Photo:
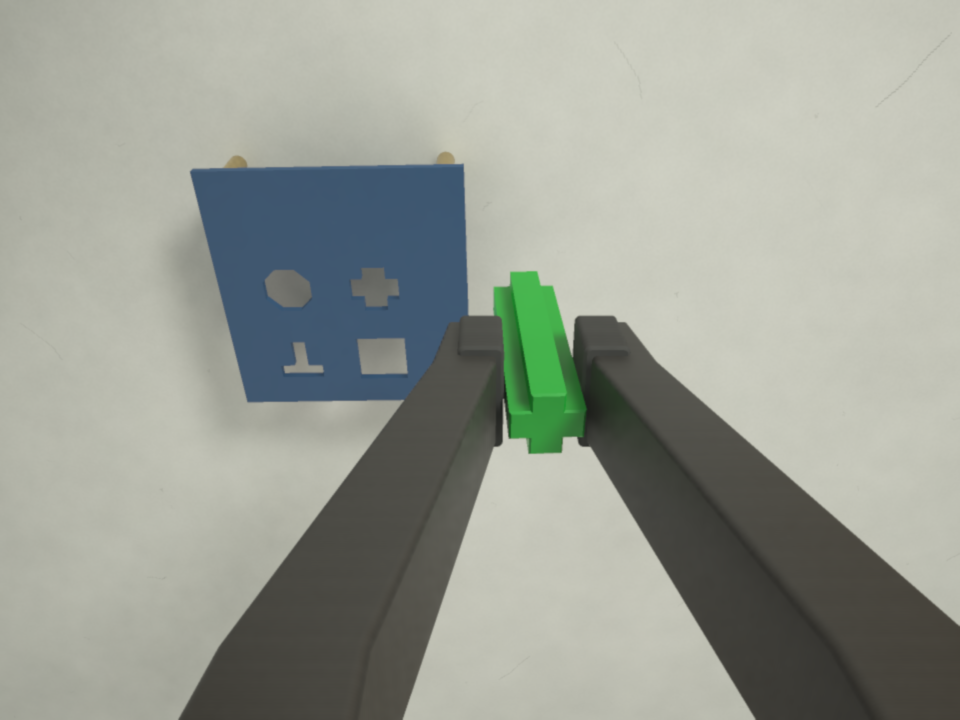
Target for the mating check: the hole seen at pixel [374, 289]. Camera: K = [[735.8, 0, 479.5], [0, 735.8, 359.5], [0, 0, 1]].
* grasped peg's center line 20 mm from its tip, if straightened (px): (527, 348)

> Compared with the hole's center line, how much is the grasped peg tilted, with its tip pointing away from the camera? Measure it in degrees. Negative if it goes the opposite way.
1
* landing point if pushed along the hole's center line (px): (515, 218)
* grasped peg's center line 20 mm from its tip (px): (532, 347)

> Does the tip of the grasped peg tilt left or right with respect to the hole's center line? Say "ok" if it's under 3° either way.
ok

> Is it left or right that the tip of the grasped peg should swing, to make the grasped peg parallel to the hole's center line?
right
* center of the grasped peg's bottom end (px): (522, 297)
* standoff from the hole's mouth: 41.1 mm
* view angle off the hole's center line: 30°

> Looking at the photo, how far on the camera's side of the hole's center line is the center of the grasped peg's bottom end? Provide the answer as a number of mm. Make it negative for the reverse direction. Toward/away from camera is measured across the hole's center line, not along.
25.2
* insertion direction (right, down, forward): [0.00, -0.57, 0.82]
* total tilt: 3°
